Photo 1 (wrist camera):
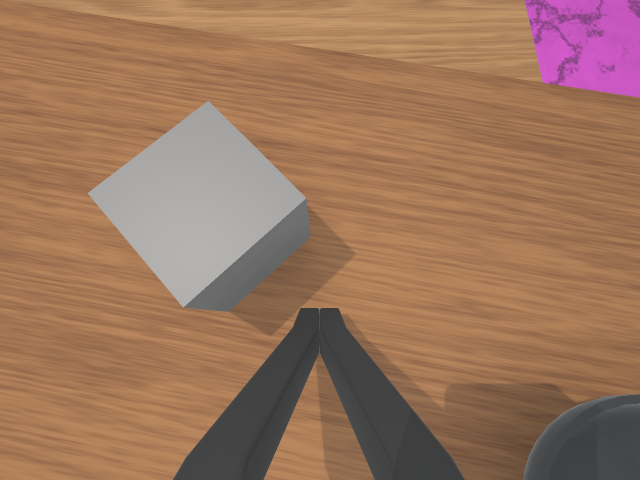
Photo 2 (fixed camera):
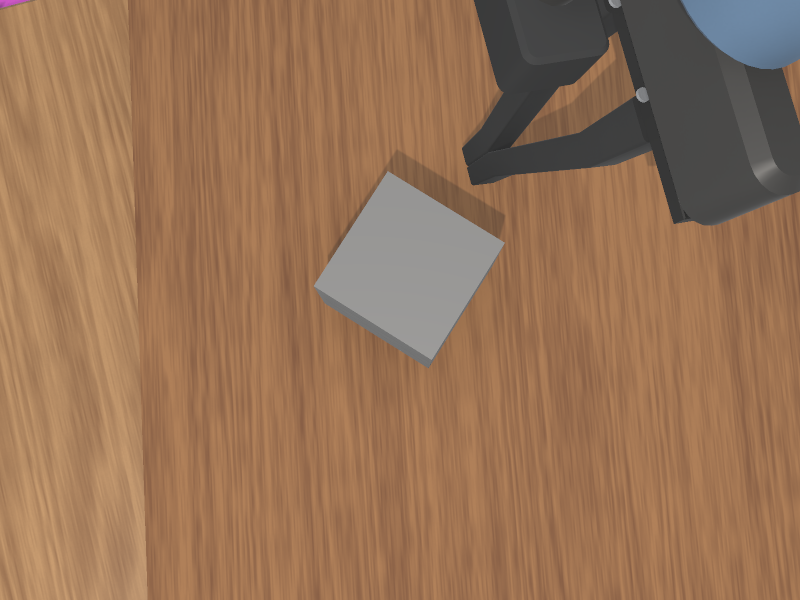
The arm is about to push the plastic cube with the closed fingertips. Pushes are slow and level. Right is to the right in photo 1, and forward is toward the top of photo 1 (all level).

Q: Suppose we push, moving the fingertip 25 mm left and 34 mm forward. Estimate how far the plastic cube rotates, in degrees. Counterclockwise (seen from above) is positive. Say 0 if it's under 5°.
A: 7

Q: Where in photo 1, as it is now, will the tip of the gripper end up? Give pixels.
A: [267, 248]

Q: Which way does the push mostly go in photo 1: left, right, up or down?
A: up

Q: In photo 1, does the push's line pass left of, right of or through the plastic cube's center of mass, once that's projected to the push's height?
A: Right of it
